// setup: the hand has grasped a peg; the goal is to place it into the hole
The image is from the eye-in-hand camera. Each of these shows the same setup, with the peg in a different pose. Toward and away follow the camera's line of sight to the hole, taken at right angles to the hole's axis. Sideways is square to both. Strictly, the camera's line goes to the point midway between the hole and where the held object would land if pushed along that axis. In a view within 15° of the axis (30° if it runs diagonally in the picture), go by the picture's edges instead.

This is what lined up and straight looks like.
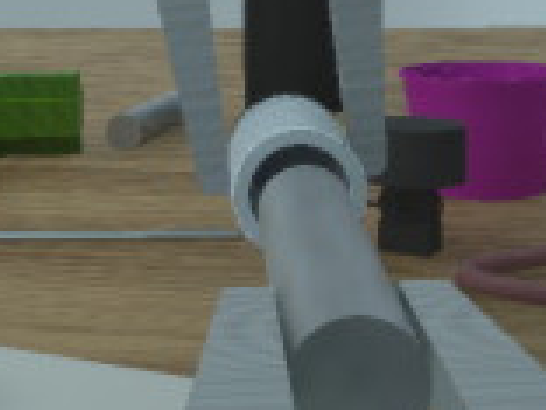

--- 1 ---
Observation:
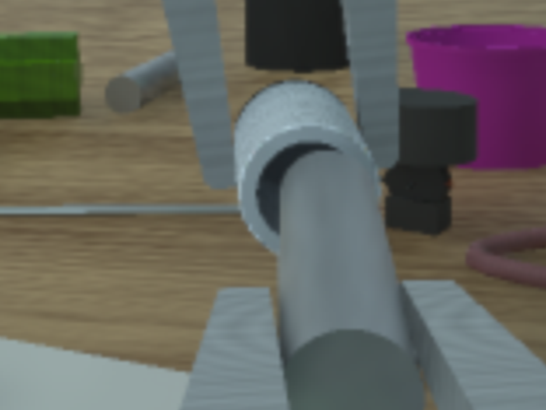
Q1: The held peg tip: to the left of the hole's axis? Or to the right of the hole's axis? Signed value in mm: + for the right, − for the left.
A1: +2.7
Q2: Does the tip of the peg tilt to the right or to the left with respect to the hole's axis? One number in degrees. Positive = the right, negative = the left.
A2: +4
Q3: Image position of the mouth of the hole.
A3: (309, 193)
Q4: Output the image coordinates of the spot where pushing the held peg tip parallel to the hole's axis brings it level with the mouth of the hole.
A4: (326, 192)
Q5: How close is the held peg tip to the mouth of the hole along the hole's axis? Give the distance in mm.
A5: 1.9 mm

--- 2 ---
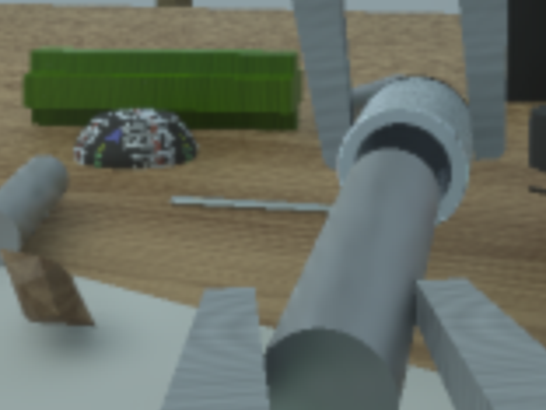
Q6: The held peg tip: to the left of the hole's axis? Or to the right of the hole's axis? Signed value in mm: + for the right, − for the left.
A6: +0.4
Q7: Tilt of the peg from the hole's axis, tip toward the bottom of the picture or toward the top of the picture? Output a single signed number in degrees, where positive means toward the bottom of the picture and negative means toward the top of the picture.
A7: -3
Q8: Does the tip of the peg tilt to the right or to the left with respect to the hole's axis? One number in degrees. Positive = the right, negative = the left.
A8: 0
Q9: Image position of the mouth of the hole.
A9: (401, 171)
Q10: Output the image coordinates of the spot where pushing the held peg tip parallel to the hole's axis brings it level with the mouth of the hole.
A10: (404, 161)
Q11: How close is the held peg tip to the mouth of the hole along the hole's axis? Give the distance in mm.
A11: Hard to tell when looking along the axis: about 5 to 29 mm. A look from the side would help.

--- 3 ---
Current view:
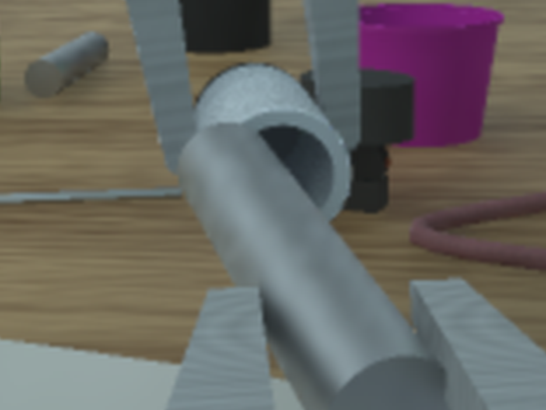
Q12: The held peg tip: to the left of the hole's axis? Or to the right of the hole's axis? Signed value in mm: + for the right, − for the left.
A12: -8.2
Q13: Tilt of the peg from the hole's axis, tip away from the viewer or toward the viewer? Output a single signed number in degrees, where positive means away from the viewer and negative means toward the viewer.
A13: -9
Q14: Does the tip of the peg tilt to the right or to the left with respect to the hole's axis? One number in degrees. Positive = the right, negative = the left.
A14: -5
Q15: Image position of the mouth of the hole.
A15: (281, 177)
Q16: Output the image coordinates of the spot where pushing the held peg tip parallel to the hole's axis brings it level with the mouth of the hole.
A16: (222, 163)
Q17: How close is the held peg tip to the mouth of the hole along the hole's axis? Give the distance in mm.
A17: 2.0 mm

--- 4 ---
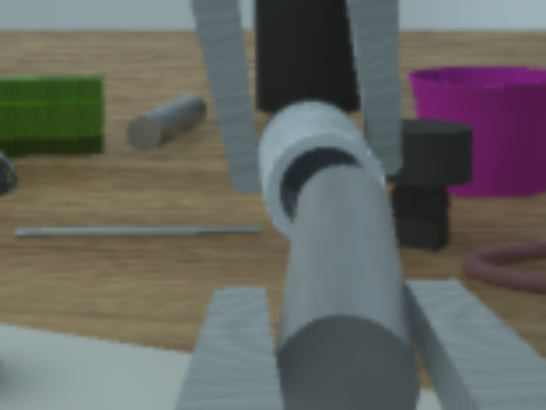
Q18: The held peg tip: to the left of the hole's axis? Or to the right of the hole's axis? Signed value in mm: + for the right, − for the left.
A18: -0.5
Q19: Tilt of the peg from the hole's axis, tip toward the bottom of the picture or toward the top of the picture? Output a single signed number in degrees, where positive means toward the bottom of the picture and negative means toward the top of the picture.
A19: 0
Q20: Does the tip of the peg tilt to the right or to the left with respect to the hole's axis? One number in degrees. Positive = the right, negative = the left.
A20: +6
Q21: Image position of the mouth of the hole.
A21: (325, 191)
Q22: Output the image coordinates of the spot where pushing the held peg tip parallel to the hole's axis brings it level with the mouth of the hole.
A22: (323, 164)
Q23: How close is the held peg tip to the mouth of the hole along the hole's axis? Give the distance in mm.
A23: Hard to tell from this far: about 16 to 41 mm. A closer look would settle it.

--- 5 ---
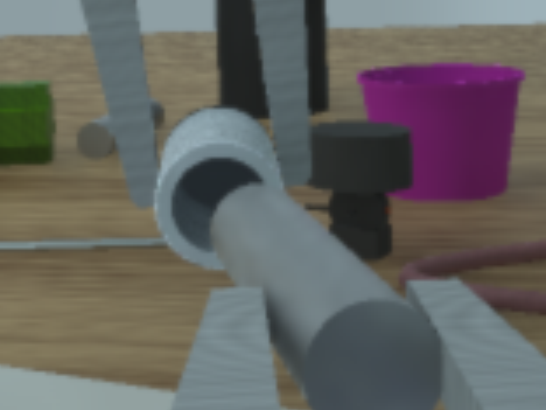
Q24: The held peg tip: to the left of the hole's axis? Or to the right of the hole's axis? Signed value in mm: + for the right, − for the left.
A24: +6.1
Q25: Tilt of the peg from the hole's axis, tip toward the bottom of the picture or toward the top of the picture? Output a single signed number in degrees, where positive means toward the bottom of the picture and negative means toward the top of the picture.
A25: +4
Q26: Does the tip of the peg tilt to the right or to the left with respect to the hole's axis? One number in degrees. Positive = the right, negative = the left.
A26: -8
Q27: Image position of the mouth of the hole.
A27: (220, 205)
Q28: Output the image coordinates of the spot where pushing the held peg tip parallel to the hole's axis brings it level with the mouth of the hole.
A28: (253, 202)
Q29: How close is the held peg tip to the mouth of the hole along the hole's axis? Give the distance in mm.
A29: Hard to tell when looking along the axis: about 0 to 23 mm. A look from the side would help.
